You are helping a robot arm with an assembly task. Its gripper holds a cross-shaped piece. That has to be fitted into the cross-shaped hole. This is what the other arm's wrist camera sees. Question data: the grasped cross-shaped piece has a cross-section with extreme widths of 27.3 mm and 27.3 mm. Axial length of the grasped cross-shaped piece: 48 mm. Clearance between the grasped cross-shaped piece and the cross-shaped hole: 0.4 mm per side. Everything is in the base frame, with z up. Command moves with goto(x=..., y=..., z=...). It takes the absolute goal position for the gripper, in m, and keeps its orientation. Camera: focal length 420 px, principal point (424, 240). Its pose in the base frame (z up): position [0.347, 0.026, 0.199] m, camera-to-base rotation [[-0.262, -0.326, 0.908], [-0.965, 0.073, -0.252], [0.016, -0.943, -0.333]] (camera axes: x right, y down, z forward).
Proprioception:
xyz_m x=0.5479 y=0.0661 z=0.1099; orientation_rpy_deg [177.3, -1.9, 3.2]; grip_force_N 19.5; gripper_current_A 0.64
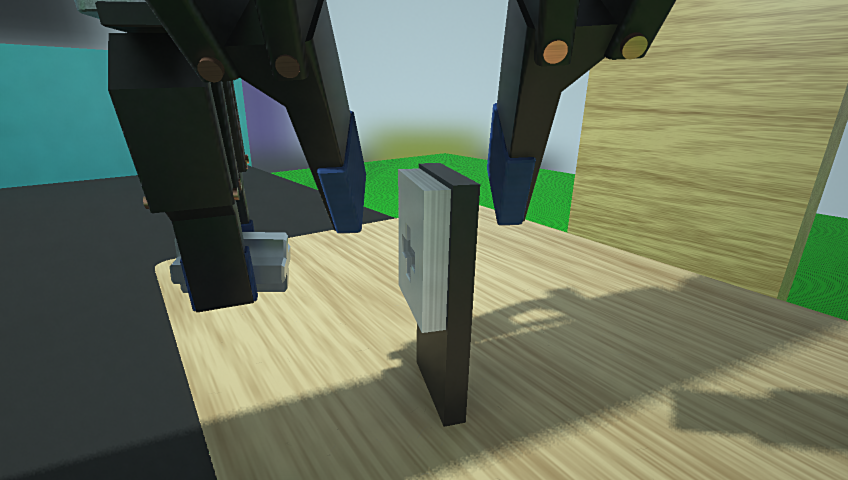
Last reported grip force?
19.5 N
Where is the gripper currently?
x=0.5479 y=0.0661 z=0.1099
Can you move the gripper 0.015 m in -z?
goto(x=0.5479, y=0.0661, z=0.0949)
